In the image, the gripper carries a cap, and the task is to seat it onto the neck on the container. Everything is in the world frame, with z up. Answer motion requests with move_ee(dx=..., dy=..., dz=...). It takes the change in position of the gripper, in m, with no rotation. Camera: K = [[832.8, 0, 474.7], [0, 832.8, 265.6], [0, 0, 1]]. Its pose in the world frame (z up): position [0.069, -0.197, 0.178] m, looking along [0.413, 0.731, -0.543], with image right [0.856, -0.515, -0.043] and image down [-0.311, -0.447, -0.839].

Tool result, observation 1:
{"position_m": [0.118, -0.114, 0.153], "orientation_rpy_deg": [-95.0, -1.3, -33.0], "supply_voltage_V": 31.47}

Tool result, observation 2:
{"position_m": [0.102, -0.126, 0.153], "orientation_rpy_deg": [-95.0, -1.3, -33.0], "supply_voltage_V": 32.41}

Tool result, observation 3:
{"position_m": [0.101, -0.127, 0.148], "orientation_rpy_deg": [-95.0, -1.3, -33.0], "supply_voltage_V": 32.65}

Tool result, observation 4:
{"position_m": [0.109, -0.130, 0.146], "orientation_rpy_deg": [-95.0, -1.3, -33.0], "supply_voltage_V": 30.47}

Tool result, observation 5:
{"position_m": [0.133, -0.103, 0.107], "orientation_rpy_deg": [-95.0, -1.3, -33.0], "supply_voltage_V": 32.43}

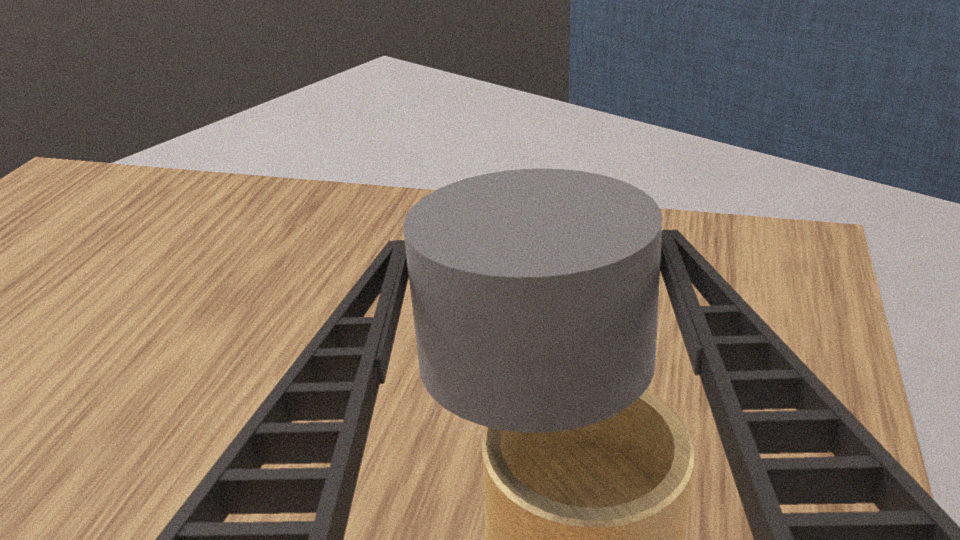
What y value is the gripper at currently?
-0.103 m

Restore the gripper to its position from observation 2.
move_ee(dx=-0.031, dy=-0.023, dz=0.046)

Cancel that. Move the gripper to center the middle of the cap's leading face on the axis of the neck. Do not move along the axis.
move_ee(dx=0.003, dy=-0.011, dz=0.000)
